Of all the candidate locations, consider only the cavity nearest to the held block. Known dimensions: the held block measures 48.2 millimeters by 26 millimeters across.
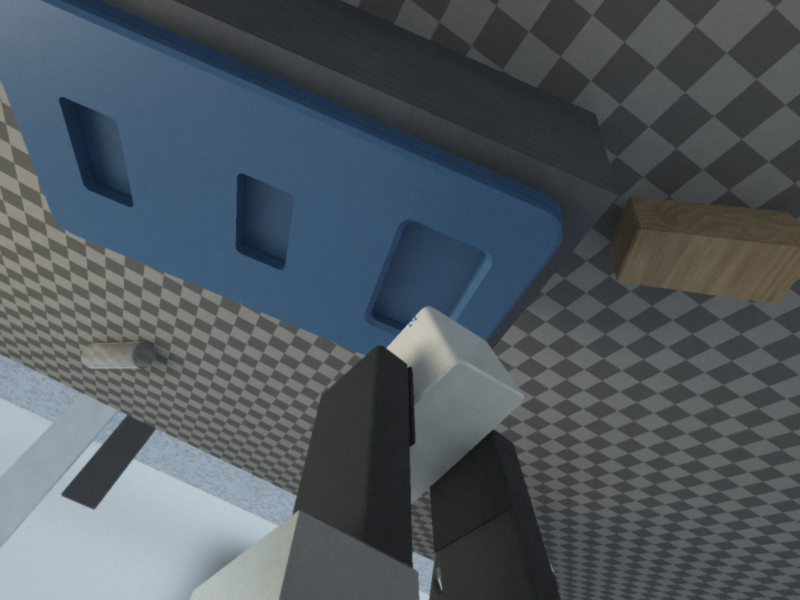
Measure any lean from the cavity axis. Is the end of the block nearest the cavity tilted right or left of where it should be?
left

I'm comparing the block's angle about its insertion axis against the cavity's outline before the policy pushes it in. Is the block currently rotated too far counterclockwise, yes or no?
No.

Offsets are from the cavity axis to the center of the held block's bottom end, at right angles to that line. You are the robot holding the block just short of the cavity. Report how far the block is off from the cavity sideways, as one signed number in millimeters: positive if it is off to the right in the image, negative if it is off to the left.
+3 mm

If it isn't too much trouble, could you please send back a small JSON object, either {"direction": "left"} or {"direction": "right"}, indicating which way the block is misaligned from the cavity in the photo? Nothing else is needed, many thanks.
{"direction": "right"}

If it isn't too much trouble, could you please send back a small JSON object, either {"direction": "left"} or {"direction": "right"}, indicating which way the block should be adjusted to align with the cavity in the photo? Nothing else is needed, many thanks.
{"direction": "left"}

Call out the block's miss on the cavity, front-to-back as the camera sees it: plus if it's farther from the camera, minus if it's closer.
-1 mm

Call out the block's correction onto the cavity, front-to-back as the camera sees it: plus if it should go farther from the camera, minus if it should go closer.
+1 mm

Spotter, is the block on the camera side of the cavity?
Yes

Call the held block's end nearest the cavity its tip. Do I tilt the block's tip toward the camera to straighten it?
Yes.

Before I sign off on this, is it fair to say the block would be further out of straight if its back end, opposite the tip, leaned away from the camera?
No
